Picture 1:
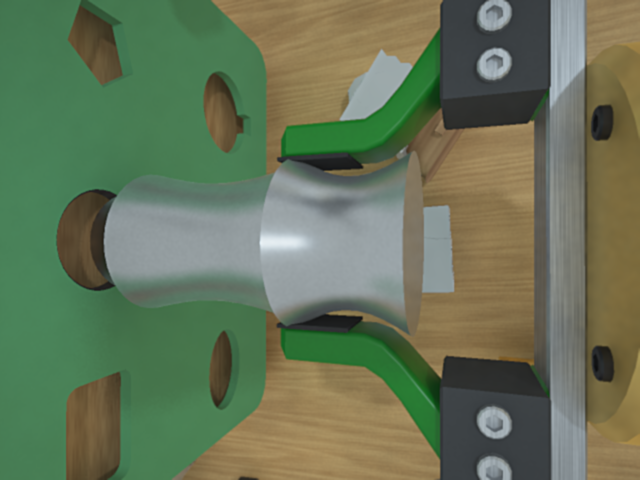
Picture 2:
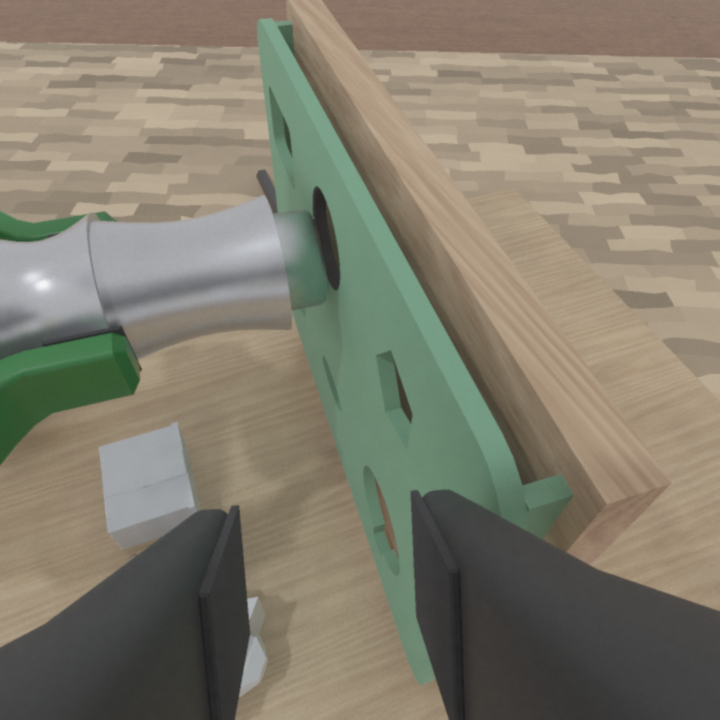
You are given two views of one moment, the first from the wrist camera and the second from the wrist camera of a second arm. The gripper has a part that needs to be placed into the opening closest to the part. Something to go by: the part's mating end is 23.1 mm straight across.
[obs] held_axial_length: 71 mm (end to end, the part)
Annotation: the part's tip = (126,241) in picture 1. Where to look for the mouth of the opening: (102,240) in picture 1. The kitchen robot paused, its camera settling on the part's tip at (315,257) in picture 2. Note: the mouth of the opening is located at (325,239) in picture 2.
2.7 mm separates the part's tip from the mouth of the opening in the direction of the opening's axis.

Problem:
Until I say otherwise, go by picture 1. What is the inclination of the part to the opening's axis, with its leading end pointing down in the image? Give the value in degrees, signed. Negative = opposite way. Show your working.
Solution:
Leading end at (126,241)
50 mm back along its center line: (315,242)
If it were straight, that would be at (316,241)
The difference has a component of 1.5 px down in the image
At about 4.73 px/mm, that's 1.5 / 4.73 = 0.3 mm
Its tail end leans asin(0.3 / 50) = 0° that way
=> 0
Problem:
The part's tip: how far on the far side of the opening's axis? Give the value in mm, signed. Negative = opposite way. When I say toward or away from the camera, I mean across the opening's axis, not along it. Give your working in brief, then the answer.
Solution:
Picture 1: leading end at (126,241), opening at (102,240)
Picture 2: leading end at (315,257), opening at (325,239)
Let g be the gap along the axis, d the offset away from picture 1's camera, and s the offset downward in picture 1
s ≈ 0.3 mm
In picture 1 it looks 5.4 mm out along the axis: 0.7 g + 0.72 d = 5.4
In picture 2 it looks 3.3 mm out along the axis: 0.98 g + 0.12 d + 0.15 s = 3.3
Solving: g = 2.7 mm, d = 4.8 mm
=> +4.8
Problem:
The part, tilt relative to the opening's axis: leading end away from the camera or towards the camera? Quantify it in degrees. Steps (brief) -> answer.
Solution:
If it were straight, the part would be seen about 47° from end-on
It's seen about 46° from end-on
Its tail end leans 47 - 46 = 1° towards the camera, so its leading end points away from the camera
=> 1° away
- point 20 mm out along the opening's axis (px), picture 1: (172,240)
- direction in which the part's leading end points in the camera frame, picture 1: [-0.94, -0.01, 0.33]
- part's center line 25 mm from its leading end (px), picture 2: (210,276)
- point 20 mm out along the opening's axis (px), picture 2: (240,255)
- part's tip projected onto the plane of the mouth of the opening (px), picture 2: (326,255)
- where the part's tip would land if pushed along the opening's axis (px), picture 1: (118,241)
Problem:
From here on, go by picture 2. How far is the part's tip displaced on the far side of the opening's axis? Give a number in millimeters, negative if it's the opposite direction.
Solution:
+3.4
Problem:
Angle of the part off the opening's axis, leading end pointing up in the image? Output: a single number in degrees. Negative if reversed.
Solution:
-1
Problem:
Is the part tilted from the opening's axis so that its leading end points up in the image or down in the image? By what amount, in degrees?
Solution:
1° down
